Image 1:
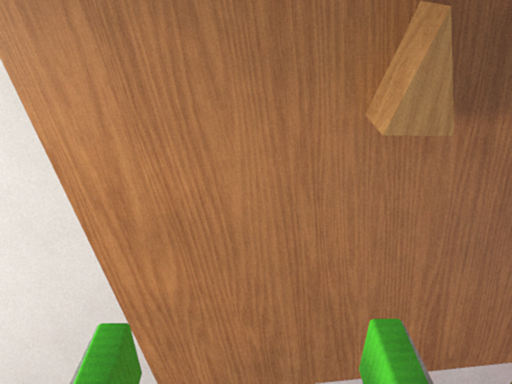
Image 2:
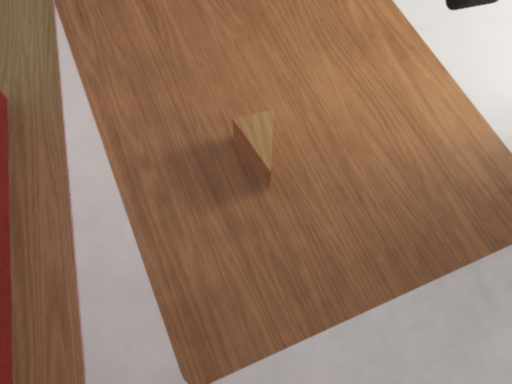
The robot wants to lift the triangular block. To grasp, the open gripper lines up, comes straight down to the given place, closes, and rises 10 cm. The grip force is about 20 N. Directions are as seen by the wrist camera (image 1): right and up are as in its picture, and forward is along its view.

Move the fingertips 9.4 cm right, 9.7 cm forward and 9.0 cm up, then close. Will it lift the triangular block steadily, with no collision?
Yes.

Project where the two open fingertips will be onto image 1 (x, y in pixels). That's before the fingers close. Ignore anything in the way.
[358, 116] and [479, 115]

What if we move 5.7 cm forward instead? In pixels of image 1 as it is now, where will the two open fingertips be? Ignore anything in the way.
[177, 295] and [327, 293]

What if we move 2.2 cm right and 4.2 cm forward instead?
[222, 305] and [387, 303]
